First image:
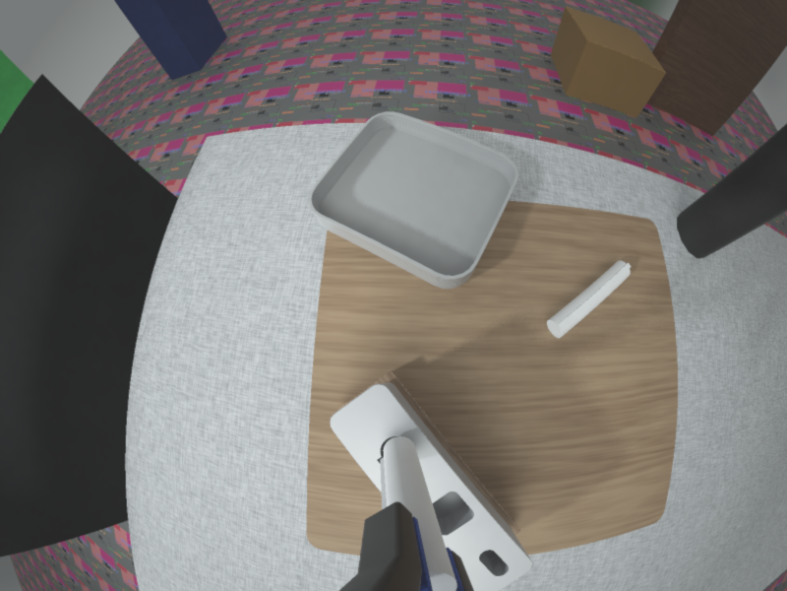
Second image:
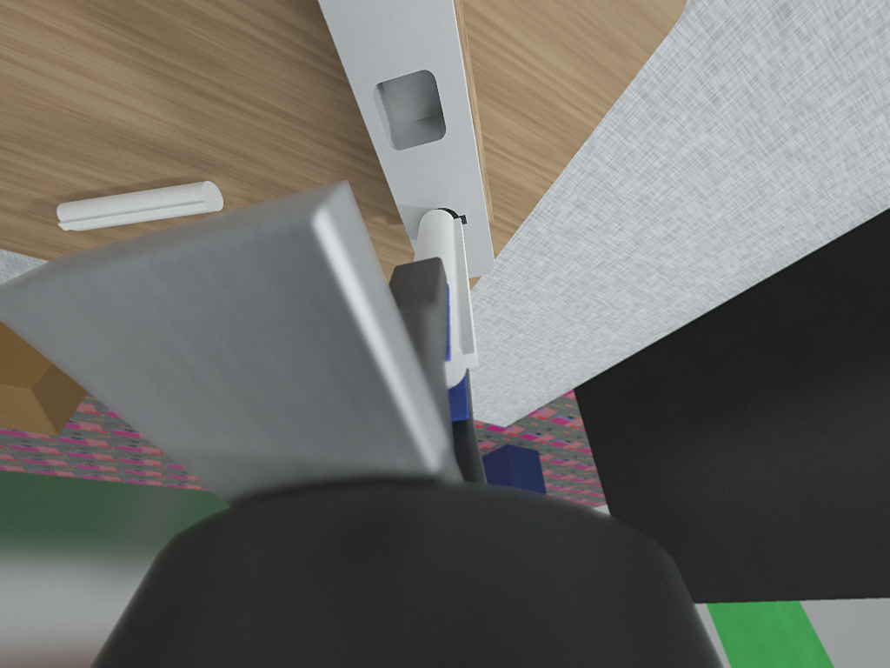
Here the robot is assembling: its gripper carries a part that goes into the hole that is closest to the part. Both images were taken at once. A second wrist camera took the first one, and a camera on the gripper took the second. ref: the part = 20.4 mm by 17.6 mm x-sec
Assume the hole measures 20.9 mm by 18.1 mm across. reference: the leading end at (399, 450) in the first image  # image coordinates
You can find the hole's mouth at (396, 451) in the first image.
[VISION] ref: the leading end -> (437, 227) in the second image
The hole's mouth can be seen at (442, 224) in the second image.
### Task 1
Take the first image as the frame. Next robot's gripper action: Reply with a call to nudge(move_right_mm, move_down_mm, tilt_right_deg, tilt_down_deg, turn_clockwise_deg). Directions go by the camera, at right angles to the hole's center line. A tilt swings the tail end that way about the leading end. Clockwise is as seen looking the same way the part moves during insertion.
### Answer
nudge(-1.9, 1.0, -7, -13, 0)
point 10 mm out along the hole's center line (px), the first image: (395, 455)
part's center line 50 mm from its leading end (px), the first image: (408, 501)
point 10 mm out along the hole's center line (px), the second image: (442, 237)
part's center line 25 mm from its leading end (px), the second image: (436, 249)
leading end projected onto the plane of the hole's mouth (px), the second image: (437, 225)
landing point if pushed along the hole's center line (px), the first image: (399, 449)
